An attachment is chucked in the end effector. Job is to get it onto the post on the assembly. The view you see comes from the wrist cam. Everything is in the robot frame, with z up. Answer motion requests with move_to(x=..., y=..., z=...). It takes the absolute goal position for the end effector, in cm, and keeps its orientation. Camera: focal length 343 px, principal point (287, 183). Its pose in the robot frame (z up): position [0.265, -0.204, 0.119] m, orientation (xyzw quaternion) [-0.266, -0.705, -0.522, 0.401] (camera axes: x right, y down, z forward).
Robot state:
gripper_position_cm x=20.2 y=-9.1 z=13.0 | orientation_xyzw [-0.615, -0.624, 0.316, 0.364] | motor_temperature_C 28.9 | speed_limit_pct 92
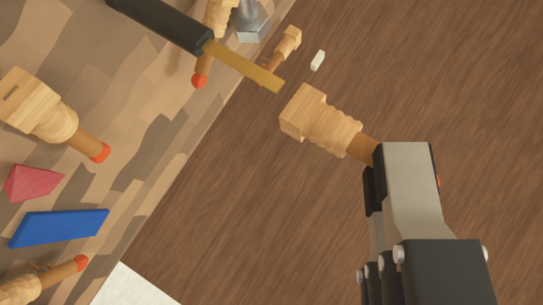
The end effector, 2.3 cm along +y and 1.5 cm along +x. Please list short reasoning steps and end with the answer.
Now at x=20.2 y=-9.1 z=13.0
Move by x=1.5 y=2.3 z=0.0
x: 20.2 + 1.5 = 21.7
y: -9.1 + 2.3 = -6.8
z: 13.0 + 0.0 = 13.0
=> move_to(x=21.7, y=-6.8, z=13.0)
